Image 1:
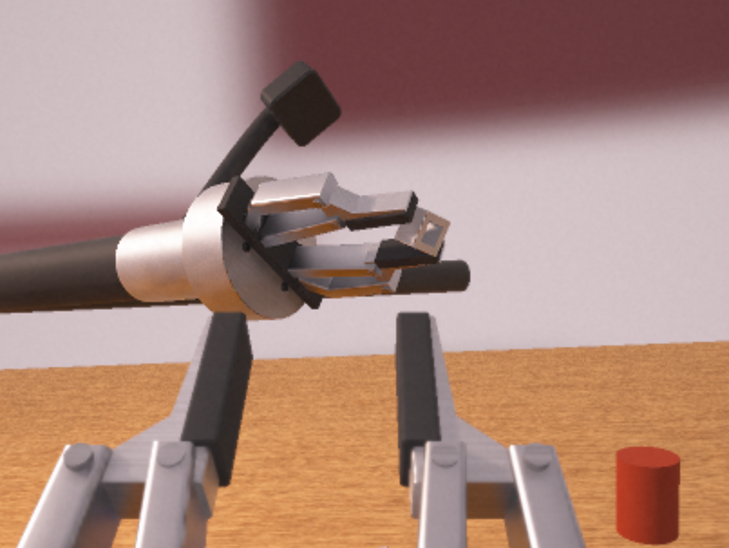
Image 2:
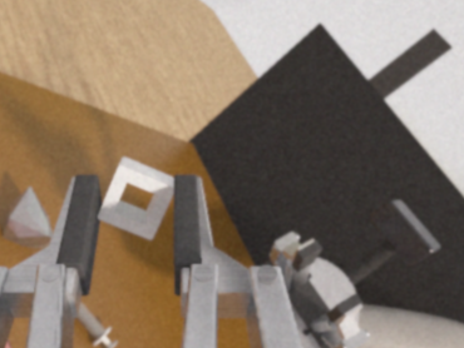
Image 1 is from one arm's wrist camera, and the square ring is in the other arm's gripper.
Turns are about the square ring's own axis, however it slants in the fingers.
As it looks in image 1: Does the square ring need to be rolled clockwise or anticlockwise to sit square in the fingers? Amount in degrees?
Clockwise, 24°

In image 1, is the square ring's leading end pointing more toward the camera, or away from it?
Toward

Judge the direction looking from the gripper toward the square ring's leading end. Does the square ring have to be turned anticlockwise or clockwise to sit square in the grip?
Anticlockwise

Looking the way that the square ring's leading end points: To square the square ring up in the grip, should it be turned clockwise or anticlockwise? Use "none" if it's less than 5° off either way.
Anticlockwise

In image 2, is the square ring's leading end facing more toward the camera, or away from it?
Away

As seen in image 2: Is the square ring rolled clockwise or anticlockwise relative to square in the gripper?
Clockwise
